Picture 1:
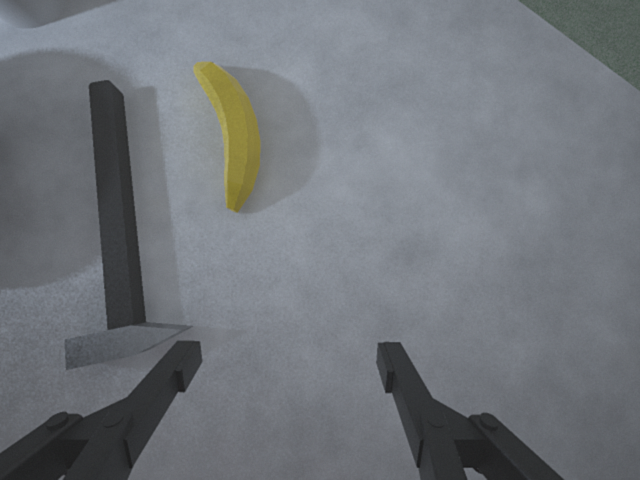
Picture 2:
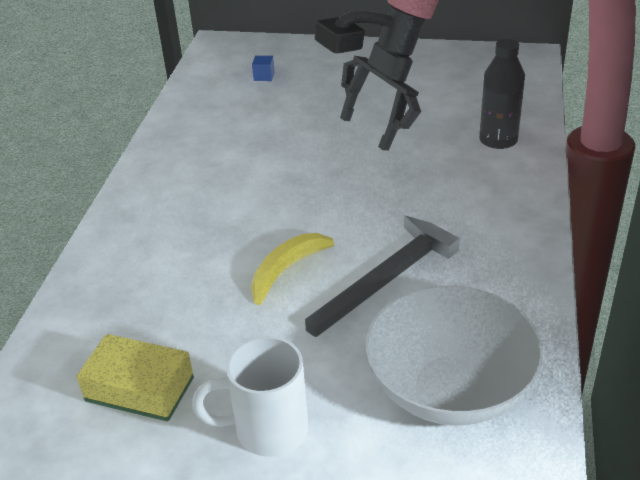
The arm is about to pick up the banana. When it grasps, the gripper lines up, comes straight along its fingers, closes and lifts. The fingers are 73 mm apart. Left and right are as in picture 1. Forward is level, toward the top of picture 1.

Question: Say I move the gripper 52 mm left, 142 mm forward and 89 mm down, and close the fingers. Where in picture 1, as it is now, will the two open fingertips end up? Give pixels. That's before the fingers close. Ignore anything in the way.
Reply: (193, 143) and (283, 145)

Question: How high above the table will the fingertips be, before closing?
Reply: 9 mm

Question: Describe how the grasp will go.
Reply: It's held firmly, and lifts cleanly.
